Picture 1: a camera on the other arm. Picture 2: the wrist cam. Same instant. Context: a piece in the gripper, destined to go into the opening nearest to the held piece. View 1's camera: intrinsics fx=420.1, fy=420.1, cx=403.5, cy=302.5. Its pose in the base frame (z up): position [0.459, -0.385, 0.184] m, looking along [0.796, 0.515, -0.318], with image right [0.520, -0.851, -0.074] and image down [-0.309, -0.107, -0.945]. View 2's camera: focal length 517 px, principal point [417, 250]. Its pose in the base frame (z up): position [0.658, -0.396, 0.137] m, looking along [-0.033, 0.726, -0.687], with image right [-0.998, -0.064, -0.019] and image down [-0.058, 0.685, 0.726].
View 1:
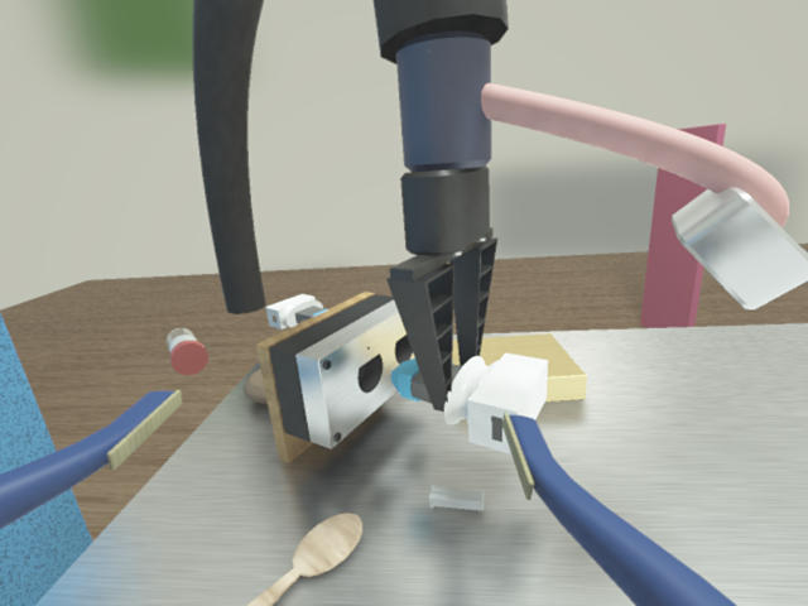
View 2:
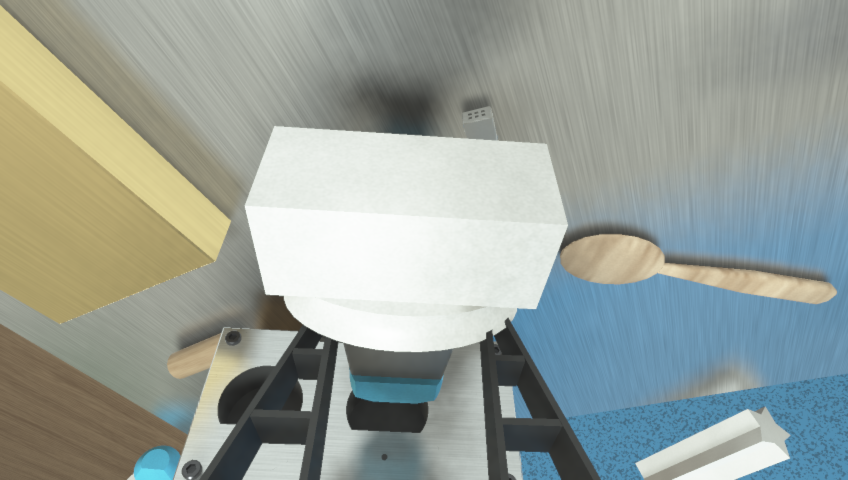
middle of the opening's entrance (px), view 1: [370, 371]
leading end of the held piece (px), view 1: [397, 373]
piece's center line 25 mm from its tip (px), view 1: [432, 381]
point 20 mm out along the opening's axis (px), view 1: [395, 377]
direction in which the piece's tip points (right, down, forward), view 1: [-0.85, -0.11, 0.51]
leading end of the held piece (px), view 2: [395, 388]
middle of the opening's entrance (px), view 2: [387, 408]
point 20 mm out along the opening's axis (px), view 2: [388, 379]
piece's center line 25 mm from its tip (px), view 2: [398, 345]
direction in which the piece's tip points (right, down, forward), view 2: [-0.06, 0.68, 0.73]
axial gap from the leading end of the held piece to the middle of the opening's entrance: 0.0234 m
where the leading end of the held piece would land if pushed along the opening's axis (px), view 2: [393, 421]
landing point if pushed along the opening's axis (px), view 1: [368, 366]

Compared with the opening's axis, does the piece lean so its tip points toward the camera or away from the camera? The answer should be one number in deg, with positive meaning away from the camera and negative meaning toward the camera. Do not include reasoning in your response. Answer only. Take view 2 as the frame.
0.0

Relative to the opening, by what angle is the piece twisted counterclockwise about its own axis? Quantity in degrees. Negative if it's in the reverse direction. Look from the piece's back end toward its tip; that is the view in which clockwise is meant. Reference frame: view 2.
0.0

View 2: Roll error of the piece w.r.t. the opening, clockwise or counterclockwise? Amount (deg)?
0.0 degrees

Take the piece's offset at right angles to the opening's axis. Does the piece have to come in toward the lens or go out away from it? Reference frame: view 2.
out

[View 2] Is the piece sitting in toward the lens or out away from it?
in

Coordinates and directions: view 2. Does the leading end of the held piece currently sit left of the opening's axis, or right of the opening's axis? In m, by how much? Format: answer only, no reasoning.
right, 0.0023 m

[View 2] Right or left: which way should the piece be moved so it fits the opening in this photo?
left

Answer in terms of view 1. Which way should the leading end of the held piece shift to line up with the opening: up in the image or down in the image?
down

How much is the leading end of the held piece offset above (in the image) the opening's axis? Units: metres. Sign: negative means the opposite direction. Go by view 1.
+0.0029
